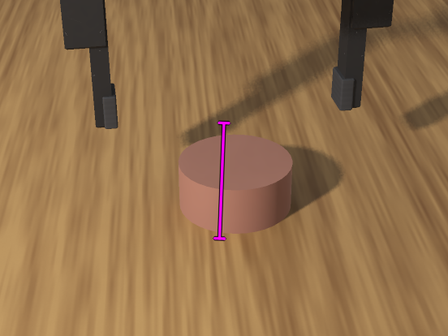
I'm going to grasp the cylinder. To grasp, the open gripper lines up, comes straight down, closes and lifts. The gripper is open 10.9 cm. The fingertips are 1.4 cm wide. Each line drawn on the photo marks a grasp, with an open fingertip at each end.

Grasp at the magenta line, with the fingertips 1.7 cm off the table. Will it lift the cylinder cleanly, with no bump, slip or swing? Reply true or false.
true
